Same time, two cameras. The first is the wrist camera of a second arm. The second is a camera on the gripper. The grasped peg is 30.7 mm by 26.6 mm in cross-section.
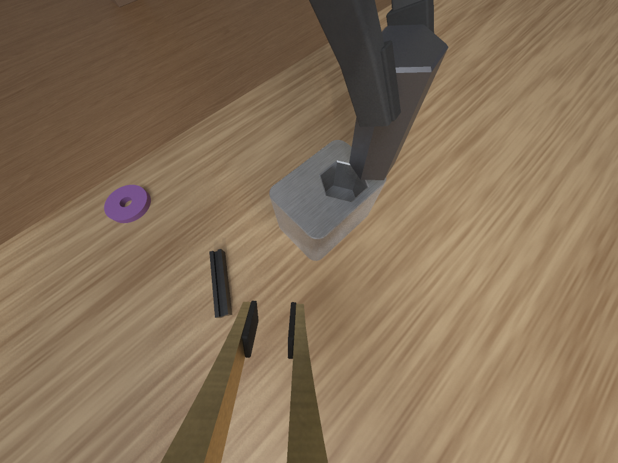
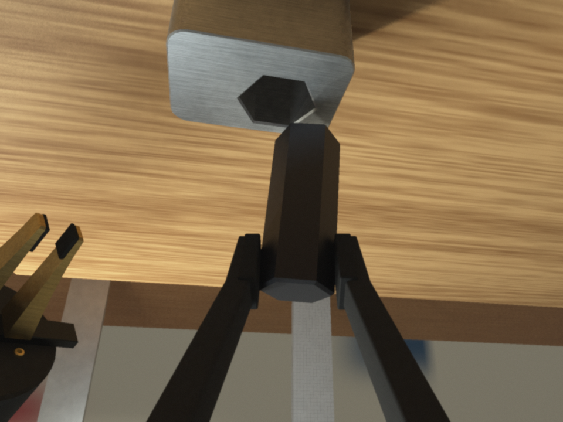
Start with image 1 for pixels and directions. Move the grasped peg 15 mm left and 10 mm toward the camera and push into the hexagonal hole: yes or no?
No. Tilt the grasped peg's rear end 3 deg right and 4 deg away from the camera, pivoting on its leading end. Roll it 13 deg clockwise, as seen from its rear end. Then make that move, and guide it straight in.
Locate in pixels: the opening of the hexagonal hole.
[343, 180]
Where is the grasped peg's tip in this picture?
[371, 164]
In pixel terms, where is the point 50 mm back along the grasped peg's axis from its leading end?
[390, 100]
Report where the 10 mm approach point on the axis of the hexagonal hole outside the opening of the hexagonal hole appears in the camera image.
[345, 171]
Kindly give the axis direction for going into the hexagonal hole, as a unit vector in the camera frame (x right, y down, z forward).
[0.00, 0.38, 0.92]
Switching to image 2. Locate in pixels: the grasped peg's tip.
[307, 140]
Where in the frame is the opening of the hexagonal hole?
[277, 103]
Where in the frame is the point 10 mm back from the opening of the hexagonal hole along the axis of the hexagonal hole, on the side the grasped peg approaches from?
[277, 121]
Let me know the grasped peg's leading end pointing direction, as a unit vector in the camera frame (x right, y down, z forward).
[0.09, -0.89, 0.45]
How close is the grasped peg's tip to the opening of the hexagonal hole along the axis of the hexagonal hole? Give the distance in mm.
12 mm
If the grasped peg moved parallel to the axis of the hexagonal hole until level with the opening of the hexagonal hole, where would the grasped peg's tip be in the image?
[307, 120]
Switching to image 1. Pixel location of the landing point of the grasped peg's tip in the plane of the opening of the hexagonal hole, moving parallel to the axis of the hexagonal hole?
[367, 174]
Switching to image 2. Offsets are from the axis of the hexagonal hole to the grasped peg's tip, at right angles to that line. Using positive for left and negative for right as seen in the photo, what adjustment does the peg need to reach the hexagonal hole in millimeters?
+14 mm
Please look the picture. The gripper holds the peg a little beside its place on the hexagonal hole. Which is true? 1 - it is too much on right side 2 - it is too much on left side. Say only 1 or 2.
1
